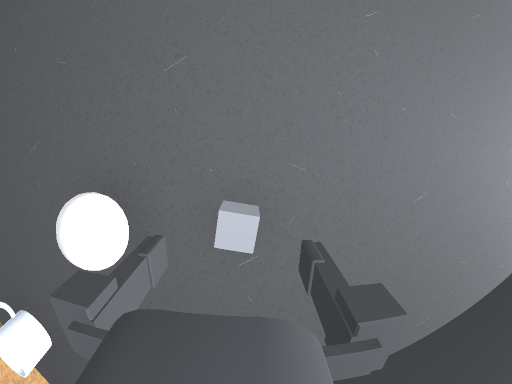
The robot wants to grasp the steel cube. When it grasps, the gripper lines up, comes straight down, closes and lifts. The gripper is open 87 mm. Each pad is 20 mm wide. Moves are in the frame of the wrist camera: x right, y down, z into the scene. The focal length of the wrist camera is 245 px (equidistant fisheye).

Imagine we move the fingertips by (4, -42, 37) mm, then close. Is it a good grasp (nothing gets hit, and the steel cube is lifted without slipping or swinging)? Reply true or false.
false
